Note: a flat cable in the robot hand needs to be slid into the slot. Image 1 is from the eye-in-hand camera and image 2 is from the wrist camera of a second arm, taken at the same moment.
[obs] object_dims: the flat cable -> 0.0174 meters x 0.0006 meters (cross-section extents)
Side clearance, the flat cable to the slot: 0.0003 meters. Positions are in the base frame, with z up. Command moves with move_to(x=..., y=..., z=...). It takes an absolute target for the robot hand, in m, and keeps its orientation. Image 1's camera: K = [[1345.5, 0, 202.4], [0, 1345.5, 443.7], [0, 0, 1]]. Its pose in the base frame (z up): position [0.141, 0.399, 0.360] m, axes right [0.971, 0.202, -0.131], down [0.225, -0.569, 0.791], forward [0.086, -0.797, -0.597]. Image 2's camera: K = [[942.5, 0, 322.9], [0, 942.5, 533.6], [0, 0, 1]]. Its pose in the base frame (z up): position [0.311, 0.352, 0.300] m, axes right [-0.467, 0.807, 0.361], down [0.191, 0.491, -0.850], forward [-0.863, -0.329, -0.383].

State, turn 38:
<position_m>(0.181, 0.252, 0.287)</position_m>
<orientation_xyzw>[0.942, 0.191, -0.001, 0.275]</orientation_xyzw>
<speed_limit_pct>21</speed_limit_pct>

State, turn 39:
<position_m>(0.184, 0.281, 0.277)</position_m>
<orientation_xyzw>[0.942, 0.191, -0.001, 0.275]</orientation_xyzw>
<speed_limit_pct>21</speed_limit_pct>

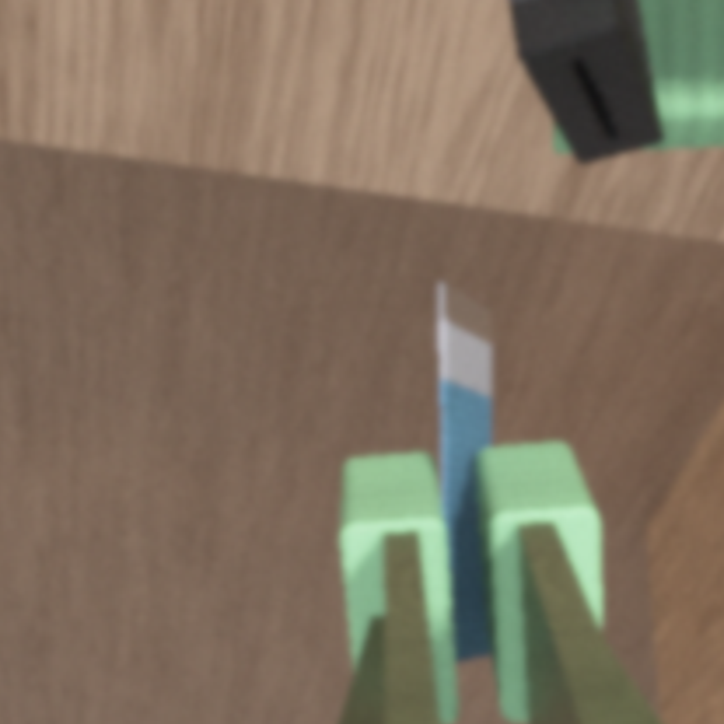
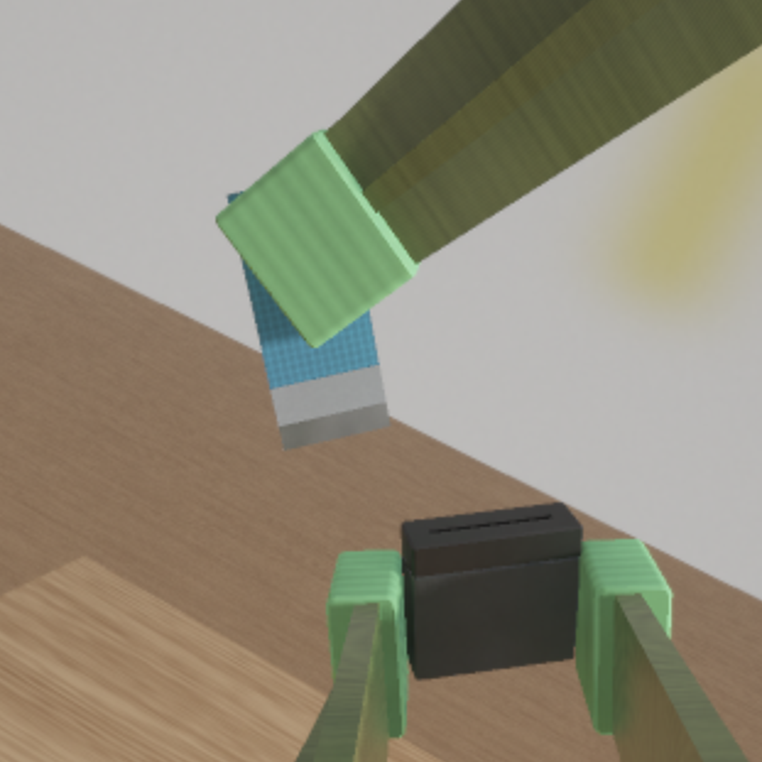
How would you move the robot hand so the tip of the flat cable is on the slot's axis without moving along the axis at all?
move_to(x=0.188, y=0.307, z=0.285)

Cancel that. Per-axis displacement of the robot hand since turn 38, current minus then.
(0.003, 0.029, -0.010)
